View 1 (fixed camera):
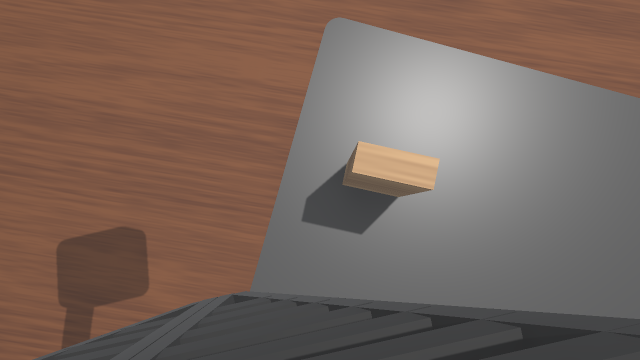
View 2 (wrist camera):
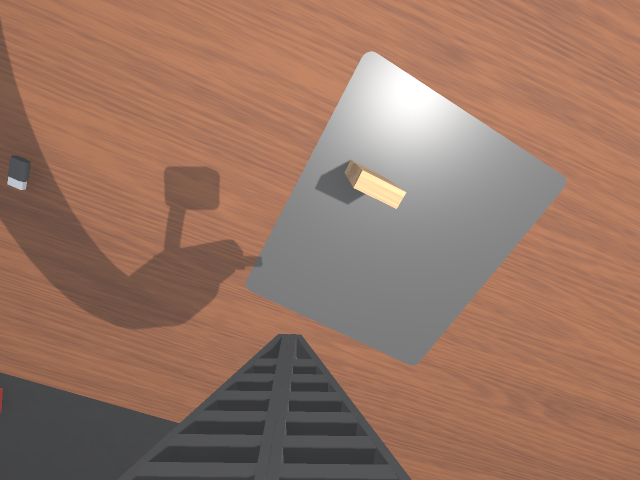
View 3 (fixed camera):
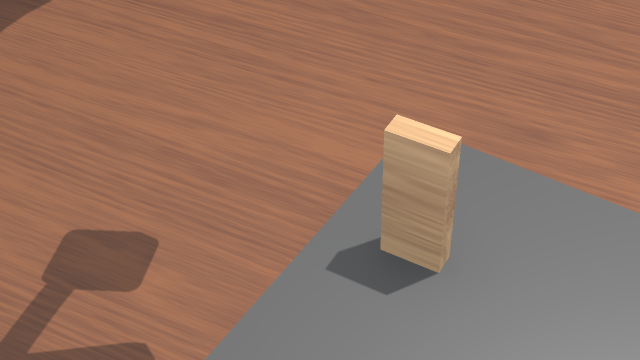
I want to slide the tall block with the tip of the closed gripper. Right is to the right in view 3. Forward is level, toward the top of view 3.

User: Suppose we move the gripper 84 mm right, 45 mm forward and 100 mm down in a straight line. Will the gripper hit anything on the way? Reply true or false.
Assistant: false
